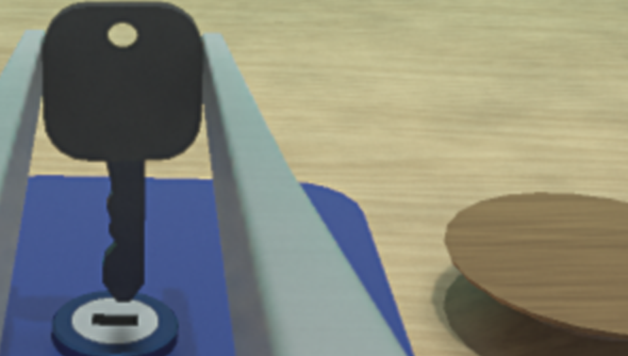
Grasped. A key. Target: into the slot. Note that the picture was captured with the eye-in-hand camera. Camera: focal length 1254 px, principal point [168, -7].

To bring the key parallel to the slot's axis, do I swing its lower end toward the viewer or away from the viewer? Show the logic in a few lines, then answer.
If it were straight, the key would be seen about 61° from end-on
It's seen about 65° from end-on
Its top leans 65 - 61 = 4° away from the viewer, so its lower end points toward the viewer
Answer: Away
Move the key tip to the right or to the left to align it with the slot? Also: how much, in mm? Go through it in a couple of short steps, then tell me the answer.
Lower end at [123, 298], slot at [115, 320]
Gap along the axis ≈ 2.8 mm
Pushed straight in, it lands at [123, 316]
Its miss has a component of 7.9 px to the right
Scale that way ≈ 7.07 px/mm
Offset = 7.9 / 7.07 = 1.1 mm
Answer: Left, 1.1 mm
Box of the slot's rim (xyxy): [91, 313, 138, 326]
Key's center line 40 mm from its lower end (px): [122, 22]
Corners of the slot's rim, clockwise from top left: [92, 313], [138, 314], [138, 326], [91, 325]
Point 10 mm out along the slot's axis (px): [116, 256]
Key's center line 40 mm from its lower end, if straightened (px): [128, 28]
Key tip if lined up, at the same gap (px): [115, 302]
